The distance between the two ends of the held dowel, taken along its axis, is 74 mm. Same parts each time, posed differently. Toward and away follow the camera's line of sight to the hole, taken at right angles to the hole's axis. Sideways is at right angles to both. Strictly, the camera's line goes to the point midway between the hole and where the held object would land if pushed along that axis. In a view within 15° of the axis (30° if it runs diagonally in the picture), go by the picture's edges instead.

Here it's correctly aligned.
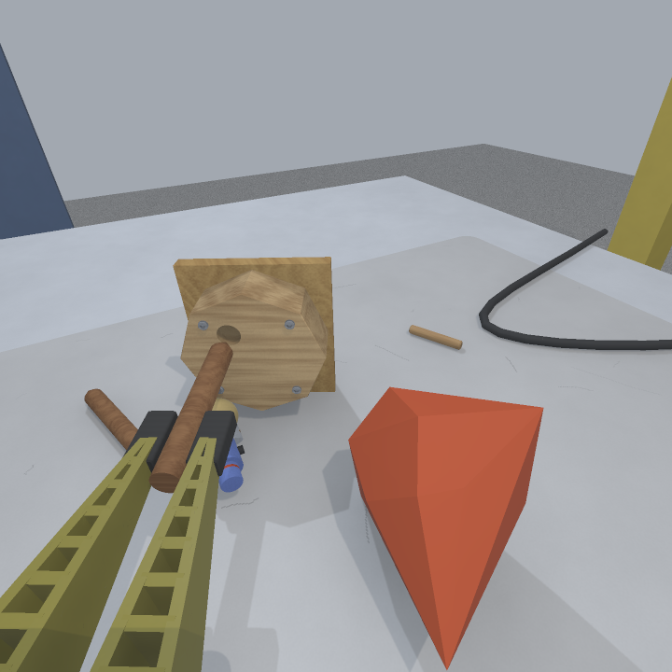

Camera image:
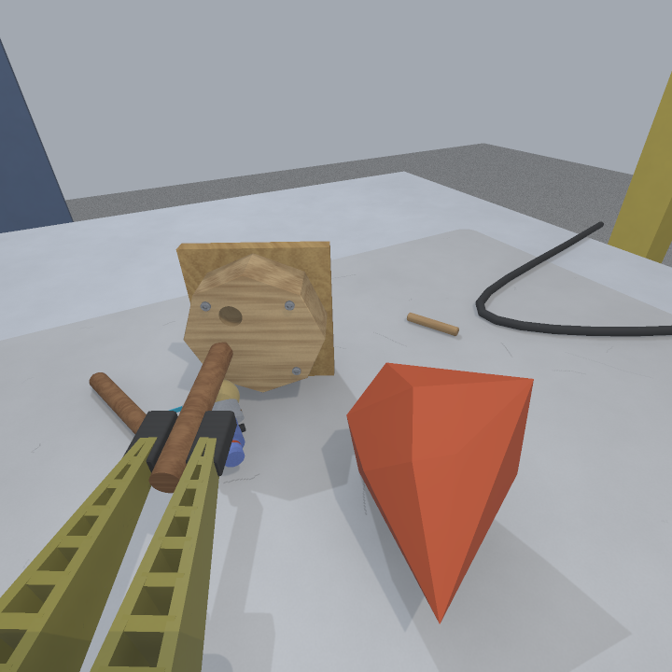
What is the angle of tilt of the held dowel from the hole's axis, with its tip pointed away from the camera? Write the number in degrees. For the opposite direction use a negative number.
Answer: 0

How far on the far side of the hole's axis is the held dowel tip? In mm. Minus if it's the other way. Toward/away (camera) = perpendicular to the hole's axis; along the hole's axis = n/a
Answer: 3.5
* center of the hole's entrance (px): (230, 316)
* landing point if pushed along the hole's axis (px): (233, 323)
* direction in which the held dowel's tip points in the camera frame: [0.03, -0.57, 0.82]

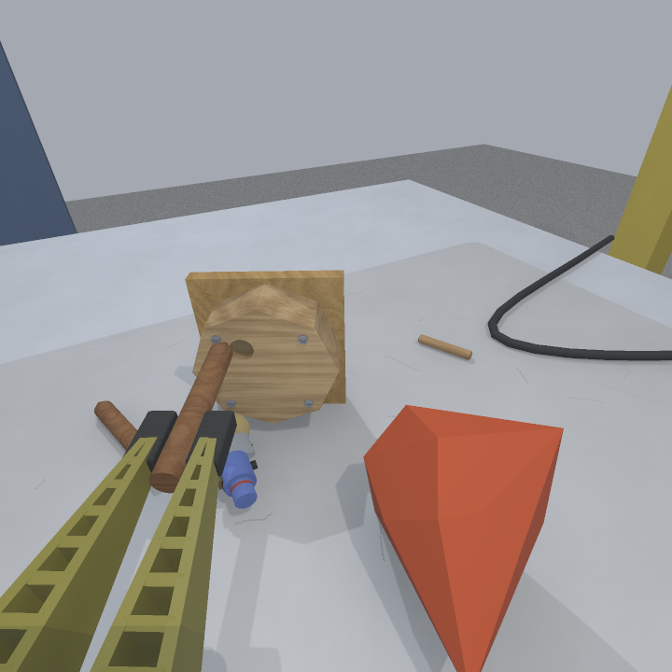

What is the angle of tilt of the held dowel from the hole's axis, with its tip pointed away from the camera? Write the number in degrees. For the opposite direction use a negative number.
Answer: 0

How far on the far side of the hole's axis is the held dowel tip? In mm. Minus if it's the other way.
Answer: -1.9
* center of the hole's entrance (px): (241, 349)
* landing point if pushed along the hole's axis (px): (226, 340)
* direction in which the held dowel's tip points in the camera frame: [0.03, -0.57, 0.82]

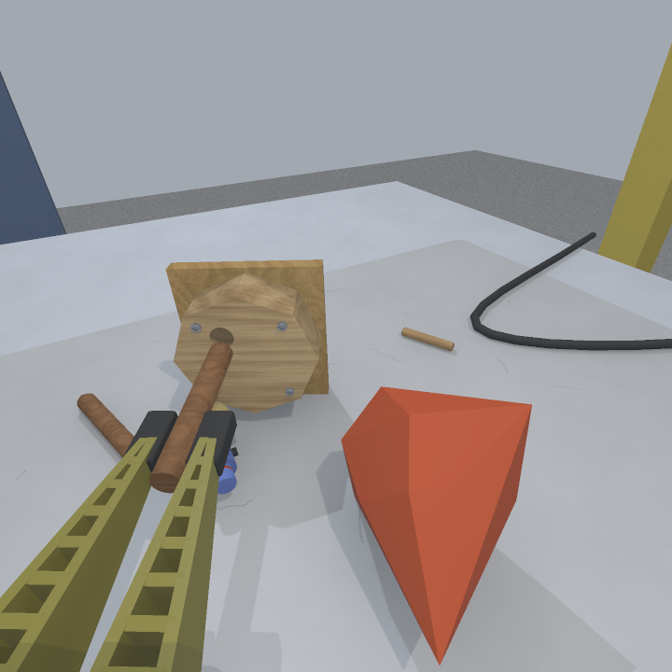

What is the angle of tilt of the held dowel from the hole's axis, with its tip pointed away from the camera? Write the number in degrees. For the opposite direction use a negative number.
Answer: -1

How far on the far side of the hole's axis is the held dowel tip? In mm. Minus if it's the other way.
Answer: -3.0
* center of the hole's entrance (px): (221, 337)
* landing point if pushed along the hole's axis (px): (228, 335)
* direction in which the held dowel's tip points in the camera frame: [0.03, -0.57, 0.82]

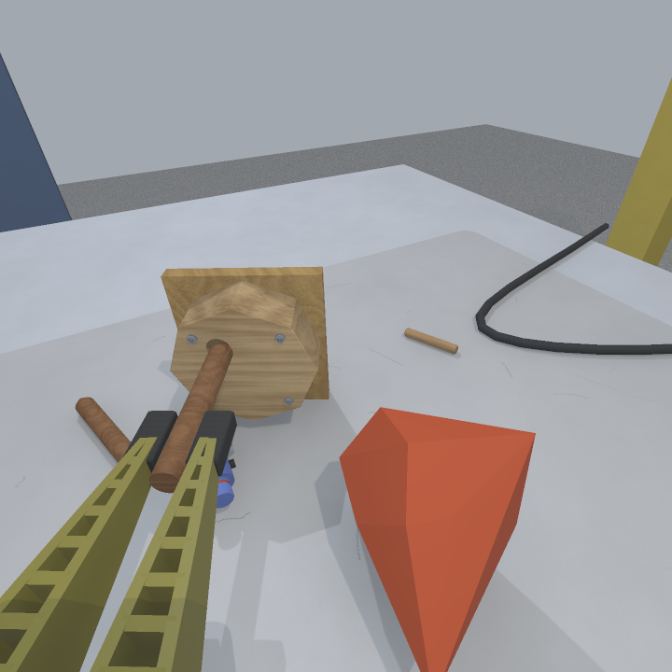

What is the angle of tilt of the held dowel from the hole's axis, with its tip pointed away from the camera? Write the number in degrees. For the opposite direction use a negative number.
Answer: 2

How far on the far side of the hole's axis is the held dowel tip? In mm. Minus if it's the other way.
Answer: -4.5
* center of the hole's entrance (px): (218, 348)
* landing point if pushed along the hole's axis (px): (225, 343)
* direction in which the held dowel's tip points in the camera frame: [0.03, -0.57, 0.82]

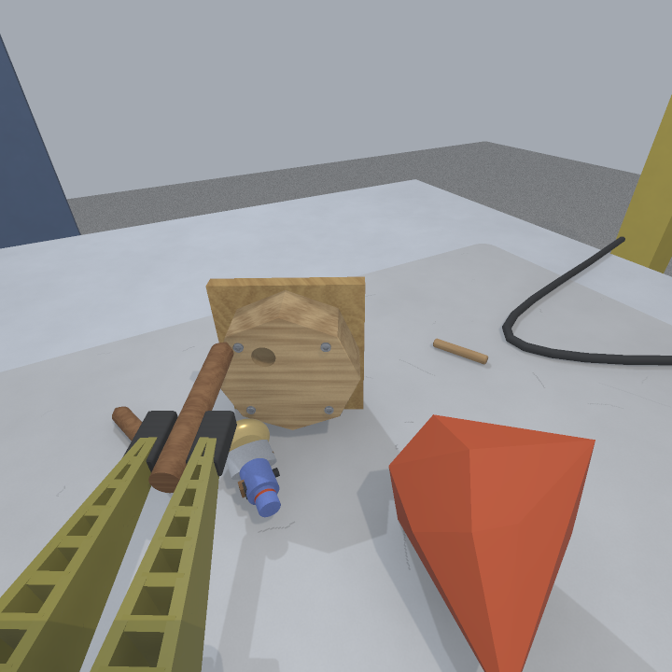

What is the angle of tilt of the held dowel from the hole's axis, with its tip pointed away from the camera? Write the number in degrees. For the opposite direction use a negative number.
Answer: 0

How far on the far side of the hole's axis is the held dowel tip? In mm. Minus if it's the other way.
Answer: -0.7
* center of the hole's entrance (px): (263, 357)
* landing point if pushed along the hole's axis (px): (225, 343)
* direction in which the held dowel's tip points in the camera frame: [0.03, -0.57, 0.82]

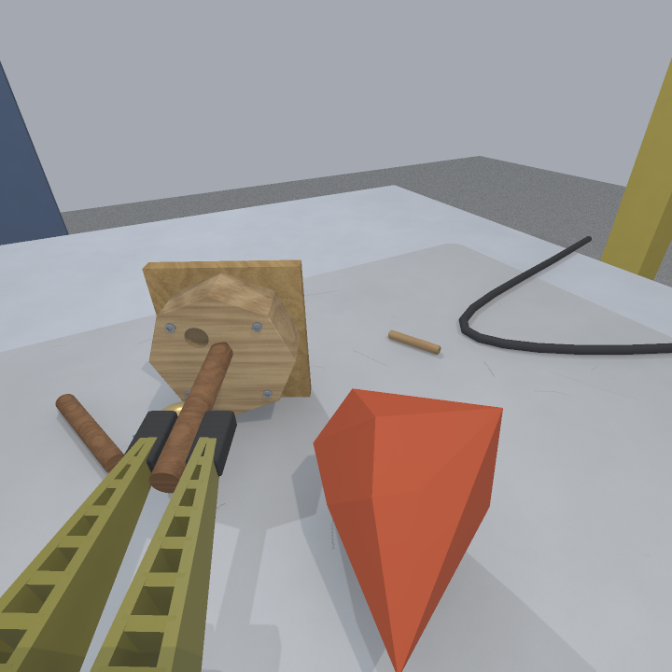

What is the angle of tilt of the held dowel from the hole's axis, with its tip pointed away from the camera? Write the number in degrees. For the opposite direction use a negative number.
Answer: -1

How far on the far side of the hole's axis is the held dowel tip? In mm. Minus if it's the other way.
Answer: -7.6
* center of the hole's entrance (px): (196, 338)
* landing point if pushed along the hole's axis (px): (227, 338)
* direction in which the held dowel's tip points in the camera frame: [0.03, -0.57, 0.82]

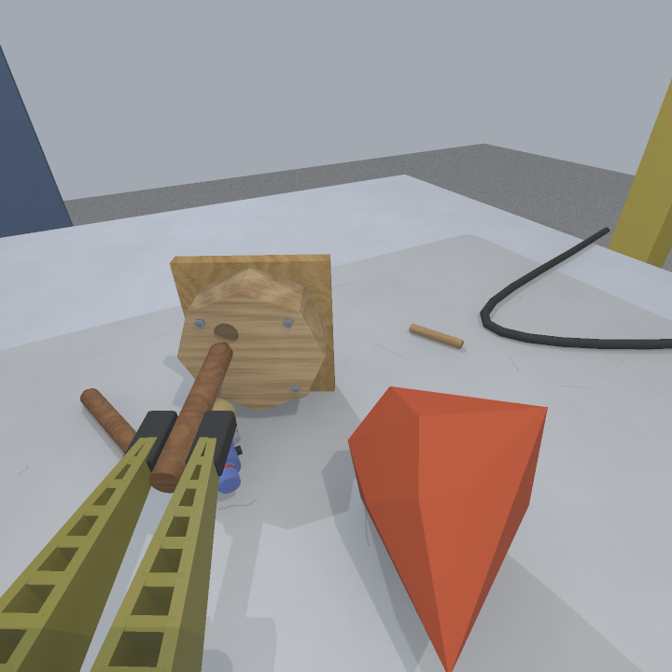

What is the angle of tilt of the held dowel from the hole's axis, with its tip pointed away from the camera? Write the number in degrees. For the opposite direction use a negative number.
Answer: 0

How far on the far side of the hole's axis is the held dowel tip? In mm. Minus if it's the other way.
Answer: 2.1
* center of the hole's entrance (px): (226, 333)
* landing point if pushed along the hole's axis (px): (227, 338)
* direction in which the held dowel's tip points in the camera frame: [0.03, -0.57, 0.82]
